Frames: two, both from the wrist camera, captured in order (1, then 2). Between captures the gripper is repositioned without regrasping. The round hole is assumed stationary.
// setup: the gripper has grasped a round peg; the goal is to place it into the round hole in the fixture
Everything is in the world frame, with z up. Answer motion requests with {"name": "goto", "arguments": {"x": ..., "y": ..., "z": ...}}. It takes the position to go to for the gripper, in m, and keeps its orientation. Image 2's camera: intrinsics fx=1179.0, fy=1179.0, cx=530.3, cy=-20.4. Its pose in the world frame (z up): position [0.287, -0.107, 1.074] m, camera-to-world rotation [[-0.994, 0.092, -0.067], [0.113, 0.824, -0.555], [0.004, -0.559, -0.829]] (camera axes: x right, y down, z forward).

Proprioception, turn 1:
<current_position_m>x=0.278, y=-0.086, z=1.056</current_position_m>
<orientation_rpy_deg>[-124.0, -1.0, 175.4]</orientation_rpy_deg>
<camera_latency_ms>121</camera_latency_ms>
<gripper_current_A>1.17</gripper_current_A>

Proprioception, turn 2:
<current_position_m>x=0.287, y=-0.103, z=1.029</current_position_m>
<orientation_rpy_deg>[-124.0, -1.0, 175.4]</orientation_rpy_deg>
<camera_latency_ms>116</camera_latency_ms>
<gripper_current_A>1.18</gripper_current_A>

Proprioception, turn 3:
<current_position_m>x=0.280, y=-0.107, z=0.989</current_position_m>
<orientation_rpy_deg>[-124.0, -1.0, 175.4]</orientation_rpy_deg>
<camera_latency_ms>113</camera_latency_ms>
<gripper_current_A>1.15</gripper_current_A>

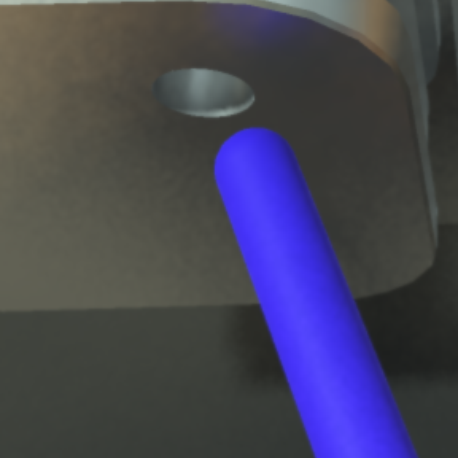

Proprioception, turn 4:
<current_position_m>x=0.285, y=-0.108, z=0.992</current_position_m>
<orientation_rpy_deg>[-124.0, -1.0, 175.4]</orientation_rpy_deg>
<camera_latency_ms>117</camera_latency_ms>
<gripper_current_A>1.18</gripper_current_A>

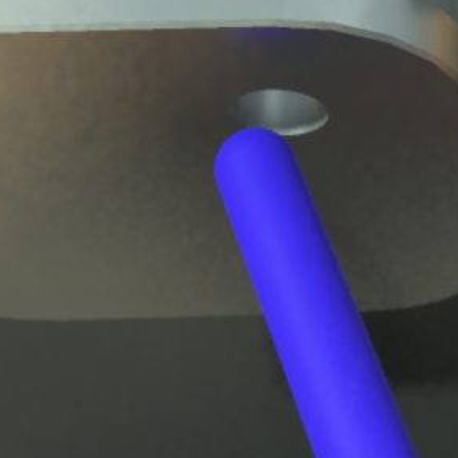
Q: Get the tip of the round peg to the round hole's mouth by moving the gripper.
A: {"name": "goto", "arguments": {"x": 0.283, "y": -0.112, "z": 0.987}}
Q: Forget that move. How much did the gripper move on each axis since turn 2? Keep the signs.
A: x=-0.002, y=-0.005, z=-0.037
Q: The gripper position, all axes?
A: x=0.285, y=-0.108, z=0.992
